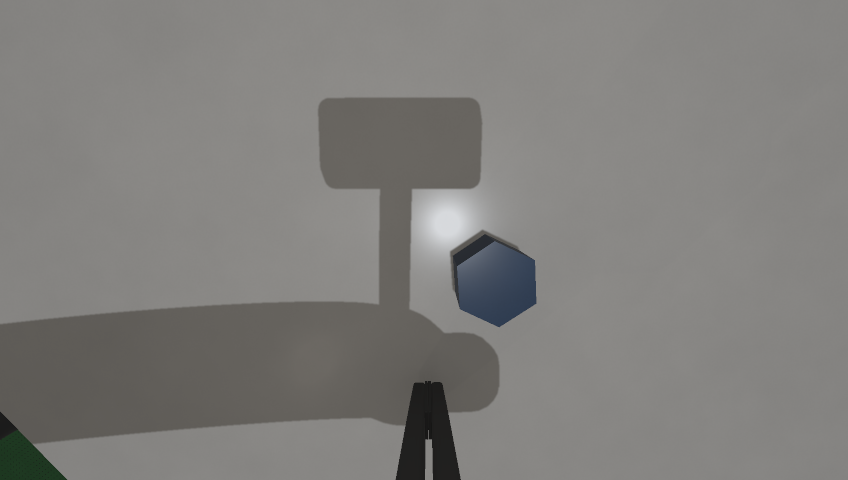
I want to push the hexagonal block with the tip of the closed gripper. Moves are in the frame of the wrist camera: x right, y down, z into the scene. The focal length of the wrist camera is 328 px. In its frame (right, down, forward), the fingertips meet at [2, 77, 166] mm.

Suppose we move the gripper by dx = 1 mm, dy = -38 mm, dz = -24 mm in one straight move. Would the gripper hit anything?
No

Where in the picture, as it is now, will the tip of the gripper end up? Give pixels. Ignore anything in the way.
[431, 332]
